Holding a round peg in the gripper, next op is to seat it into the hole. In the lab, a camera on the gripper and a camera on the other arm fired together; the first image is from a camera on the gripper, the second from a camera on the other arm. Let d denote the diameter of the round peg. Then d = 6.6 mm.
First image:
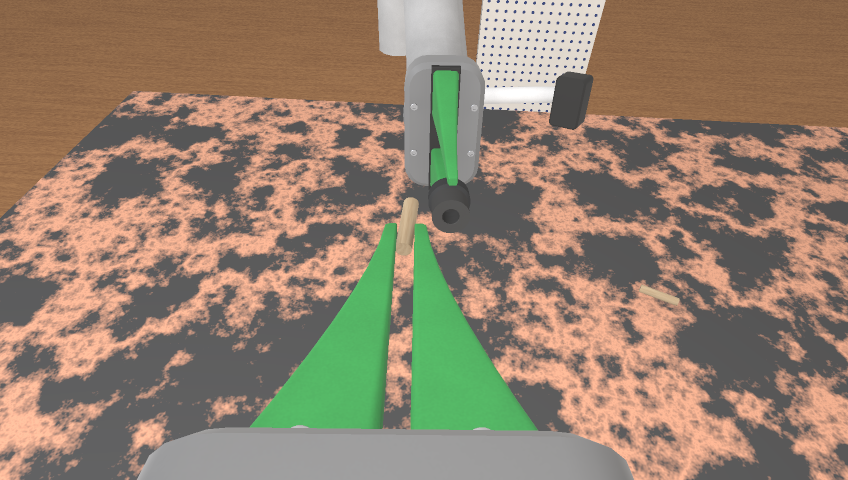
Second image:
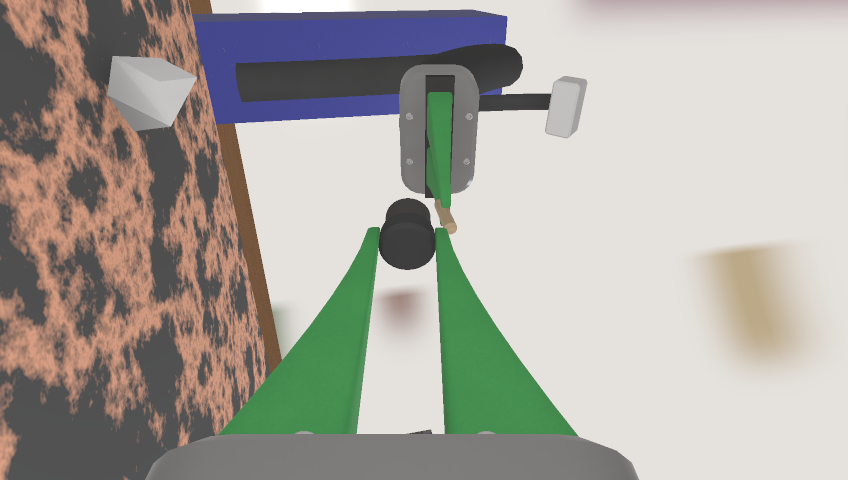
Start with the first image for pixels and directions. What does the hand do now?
Tilt the round peg's tail end 5° to the right and 7° nearer to the camera, pivoting on its tip. Shift the round peg 18.2 mm to the right and 21.7 mm further from the camera. Then guide it straight in.
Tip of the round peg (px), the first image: (411, 203)
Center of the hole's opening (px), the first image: (450, 217)
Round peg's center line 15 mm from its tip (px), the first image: (407, 225)
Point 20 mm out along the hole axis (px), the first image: (453, 238)
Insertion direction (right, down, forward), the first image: [-0.01, -0.55, 0.84]
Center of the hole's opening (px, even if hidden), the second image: (408, 218)
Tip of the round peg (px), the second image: (450, 228)
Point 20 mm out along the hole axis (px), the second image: (409, 196)
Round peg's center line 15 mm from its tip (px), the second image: (445, 215)
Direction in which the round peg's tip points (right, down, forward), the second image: [0.15, 0.47, -0.87]
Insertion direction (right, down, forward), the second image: [0.01, 0.54, -0.84]
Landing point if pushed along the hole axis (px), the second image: (453, 255)
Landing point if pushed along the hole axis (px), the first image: (412, 179)
